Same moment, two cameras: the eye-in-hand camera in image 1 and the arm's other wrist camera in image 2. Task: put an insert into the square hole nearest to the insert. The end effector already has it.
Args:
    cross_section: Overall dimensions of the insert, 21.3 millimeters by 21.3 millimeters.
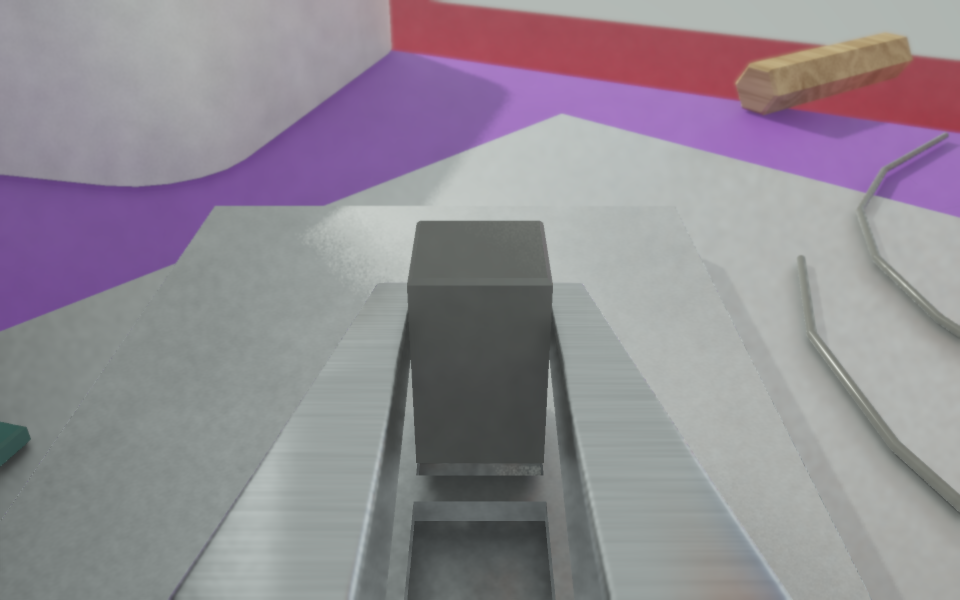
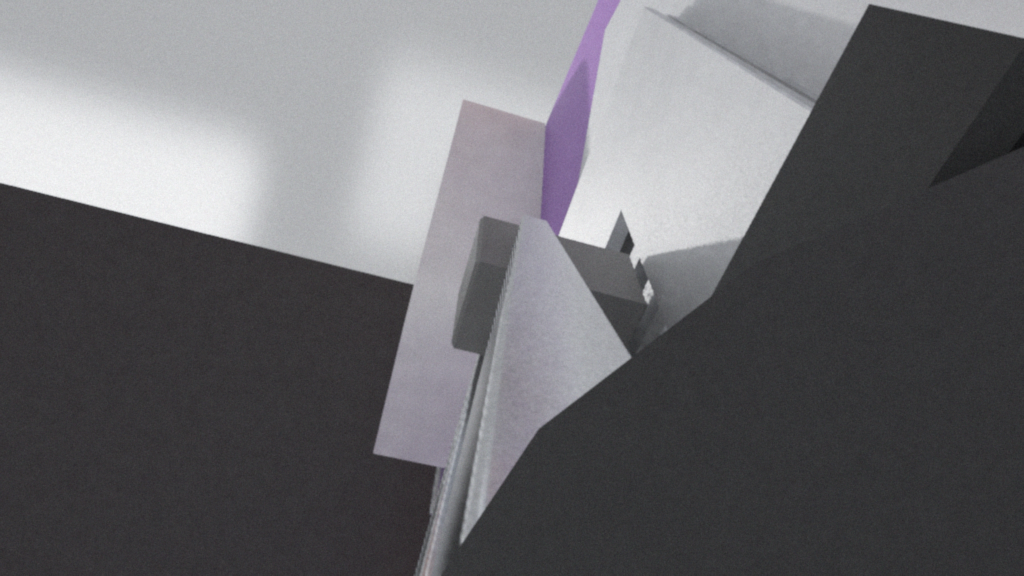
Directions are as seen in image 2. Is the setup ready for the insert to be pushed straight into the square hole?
Yes. It's lined up and straight, so slide it straight in.
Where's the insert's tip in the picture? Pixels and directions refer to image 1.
(479, 425)
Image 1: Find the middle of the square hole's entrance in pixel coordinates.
(479, 433)
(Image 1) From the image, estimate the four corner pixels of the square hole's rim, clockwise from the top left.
(423, 397), (536, 397), (543, 475), (416, 475)
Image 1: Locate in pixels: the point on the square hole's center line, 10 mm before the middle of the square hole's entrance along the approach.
(479, 389)
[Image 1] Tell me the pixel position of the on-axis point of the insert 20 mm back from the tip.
(479, 331)
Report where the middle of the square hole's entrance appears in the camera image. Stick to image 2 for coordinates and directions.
(629, 320)
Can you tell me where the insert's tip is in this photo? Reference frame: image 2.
(621, 318)
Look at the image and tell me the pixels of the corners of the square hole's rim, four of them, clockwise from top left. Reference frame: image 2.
(639, 256), (658, 307), (619, 388), (606, 331)
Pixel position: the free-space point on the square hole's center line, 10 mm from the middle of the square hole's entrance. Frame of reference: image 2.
(587, 309)
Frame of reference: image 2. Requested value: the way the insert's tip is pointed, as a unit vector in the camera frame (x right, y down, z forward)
[0.96, 0.24, 0.14]
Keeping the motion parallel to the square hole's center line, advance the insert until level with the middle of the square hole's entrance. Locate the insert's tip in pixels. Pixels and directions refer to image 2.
(629, 320)
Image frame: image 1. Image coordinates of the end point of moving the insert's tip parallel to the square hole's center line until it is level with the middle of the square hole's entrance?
(479, 433)
